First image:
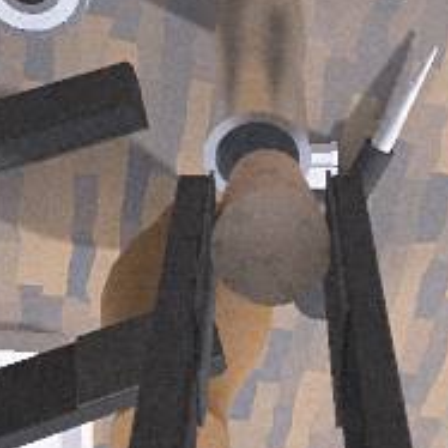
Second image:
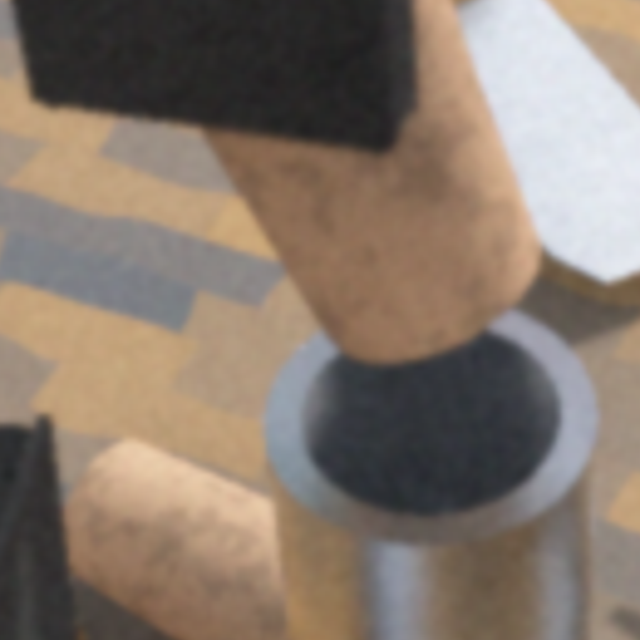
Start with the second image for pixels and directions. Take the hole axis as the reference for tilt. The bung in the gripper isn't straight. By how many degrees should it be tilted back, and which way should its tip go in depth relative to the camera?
7°, tip away from the camera
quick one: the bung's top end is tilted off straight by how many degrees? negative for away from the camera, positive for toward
-7°
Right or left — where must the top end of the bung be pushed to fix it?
It must be pushed to the right.
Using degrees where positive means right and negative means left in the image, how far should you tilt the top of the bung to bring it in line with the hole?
19°
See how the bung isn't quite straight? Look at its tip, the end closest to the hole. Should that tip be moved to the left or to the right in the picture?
Left
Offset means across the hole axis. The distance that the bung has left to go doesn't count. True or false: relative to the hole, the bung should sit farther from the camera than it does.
False
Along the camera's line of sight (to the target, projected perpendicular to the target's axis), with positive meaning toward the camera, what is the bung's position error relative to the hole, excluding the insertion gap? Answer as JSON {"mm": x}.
{"mm": -2}
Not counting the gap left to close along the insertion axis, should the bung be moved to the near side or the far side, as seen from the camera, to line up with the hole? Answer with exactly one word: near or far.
near
